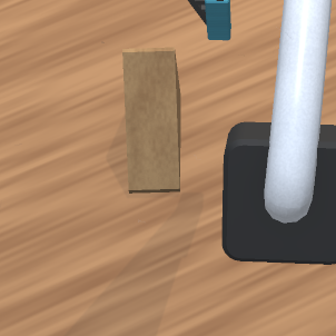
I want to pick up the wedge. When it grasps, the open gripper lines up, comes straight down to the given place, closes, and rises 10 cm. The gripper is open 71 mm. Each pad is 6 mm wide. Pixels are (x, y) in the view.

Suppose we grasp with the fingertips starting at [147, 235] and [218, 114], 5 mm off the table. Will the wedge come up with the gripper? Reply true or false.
false
